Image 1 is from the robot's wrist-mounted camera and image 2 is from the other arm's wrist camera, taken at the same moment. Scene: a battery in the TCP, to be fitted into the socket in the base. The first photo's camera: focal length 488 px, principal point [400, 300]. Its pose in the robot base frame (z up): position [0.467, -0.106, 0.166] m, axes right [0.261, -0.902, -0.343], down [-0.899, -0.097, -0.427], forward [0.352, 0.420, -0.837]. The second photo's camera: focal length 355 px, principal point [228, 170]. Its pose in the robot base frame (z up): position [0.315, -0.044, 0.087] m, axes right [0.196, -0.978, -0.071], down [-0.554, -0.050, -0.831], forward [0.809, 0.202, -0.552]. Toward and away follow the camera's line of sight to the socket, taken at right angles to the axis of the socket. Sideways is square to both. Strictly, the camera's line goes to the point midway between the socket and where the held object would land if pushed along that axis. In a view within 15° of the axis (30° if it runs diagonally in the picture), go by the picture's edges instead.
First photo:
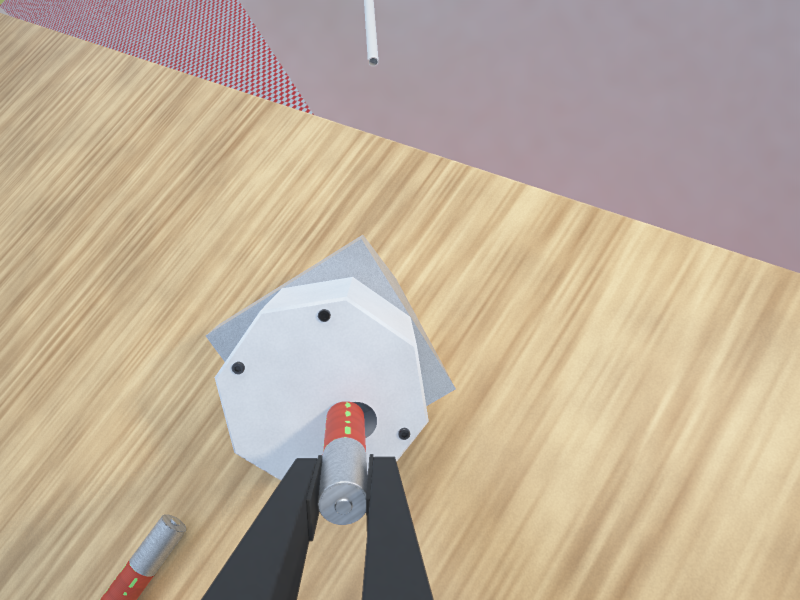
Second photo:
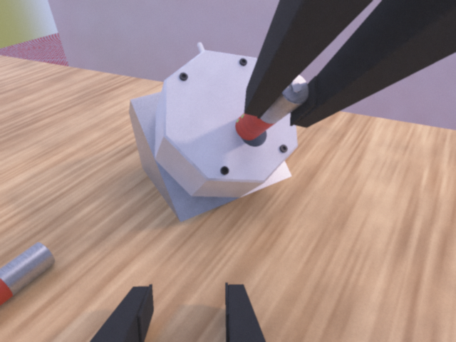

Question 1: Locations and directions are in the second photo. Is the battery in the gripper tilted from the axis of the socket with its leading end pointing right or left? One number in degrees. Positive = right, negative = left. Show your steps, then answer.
Leading end at [247, 127]
50 mm back along its center line: [295, 87]
If it were straight, that would be at [288, 82]
The difference has a component of 8.0 px right
At about 2.4 px/mm, that's 8.0 / 2.4 = 3.3 mm
Its rear end leans asin(3.3 / 50) = 4° that way, so its leading end points left
Final answer: -4
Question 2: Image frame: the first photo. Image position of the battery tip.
[345, 417]
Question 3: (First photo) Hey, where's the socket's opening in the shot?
[356, 421]
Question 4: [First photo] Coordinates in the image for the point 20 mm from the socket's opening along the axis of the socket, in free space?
[353, 448]
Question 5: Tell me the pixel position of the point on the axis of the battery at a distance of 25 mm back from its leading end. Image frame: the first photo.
[344, 454]
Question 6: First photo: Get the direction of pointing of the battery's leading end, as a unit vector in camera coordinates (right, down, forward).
[-0.10, -0.25, 0.96]
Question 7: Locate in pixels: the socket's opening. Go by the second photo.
[253, 132]
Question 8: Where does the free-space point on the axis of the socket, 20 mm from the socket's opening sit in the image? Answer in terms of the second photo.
[267, 118]
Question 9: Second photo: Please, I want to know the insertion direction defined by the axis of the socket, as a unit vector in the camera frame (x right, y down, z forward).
[-0.30, 0.27, 0.92]
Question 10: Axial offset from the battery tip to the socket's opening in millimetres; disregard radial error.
0.6 mm
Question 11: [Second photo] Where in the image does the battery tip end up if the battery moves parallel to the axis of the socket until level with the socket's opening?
[246, 128]
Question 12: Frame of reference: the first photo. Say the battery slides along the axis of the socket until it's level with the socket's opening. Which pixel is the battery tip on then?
[345, 417]
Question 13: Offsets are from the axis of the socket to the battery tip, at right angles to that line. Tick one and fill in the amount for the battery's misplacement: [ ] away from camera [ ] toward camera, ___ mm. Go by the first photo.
Toward camera, 1.1 mm
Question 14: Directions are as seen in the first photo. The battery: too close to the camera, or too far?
Too close
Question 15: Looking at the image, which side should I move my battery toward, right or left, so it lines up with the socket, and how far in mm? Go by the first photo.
Right, 4.2 mm
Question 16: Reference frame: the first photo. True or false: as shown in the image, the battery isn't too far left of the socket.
False
